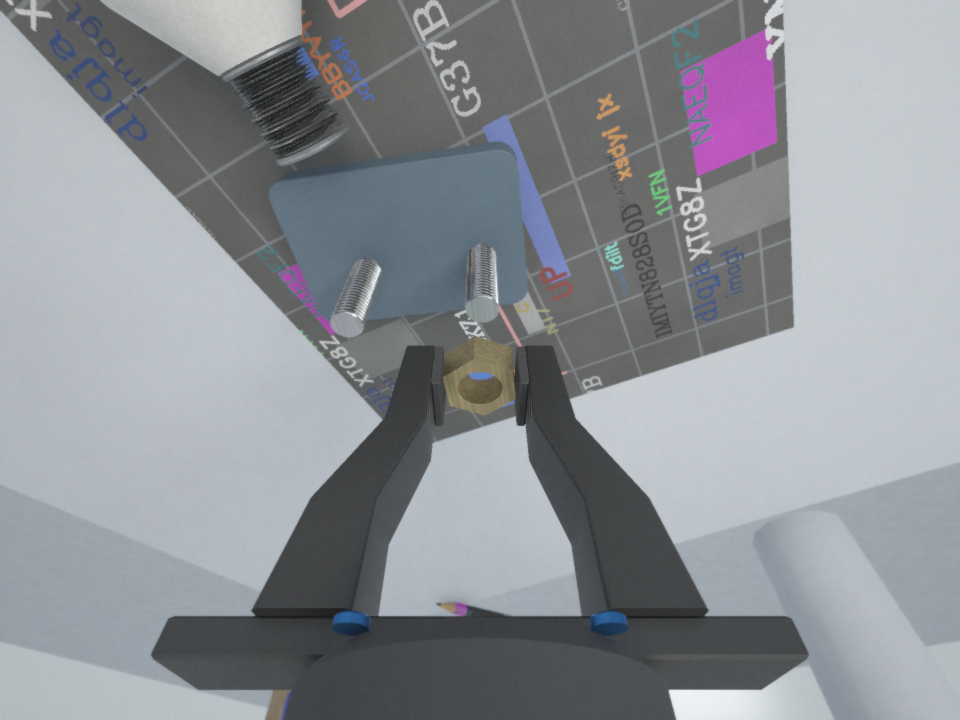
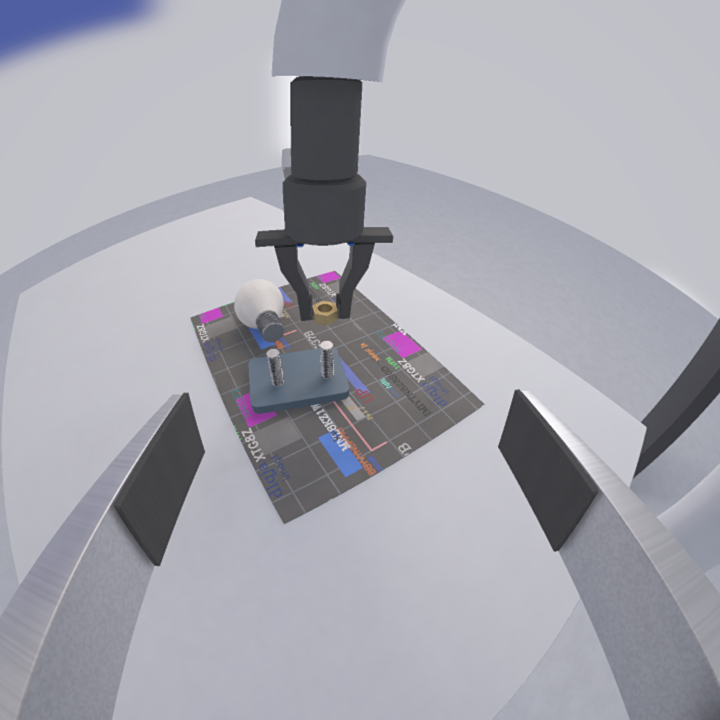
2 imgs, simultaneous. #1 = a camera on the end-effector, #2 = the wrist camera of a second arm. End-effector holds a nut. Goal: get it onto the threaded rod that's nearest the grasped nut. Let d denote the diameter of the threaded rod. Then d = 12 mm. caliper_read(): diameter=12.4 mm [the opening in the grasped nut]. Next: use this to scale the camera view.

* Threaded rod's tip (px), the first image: [482, 310]
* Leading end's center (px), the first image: [480, 364]
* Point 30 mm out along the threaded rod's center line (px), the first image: [482, 367]
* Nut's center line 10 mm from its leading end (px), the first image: [480, 388]
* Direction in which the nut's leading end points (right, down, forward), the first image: [0.00, -0.65, 0.76]
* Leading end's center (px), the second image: [325, 317]
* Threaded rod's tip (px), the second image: [326, 344]
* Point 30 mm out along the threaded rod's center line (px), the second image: [326, 318]
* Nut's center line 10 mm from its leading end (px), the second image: [324, 308]
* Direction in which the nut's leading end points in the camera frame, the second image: [-0.05, 0.71, 0.70]
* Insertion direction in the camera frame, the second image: [-0.05, 0.71, 0.70]
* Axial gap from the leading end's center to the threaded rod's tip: 29.9 mm
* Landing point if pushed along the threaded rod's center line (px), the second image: [325, 344]
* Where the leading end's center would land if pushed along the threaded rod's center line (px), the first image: [480, 307]
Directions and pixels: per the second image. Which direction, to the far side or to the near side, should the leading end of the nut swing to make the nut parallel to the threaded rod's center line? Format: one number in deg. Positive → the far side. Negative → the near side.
0
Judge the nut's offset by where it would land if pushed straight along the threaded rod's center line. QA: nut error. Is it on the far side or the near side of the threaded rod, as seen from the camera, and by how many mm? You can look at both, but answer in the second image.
Far side, 1.0 mm
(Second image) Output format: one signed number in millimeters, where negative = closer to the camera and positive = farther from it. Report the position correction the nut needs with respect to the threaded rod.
-1.0
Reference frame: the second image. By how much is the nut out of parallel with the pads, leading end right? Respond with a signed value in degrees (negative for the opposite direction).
0
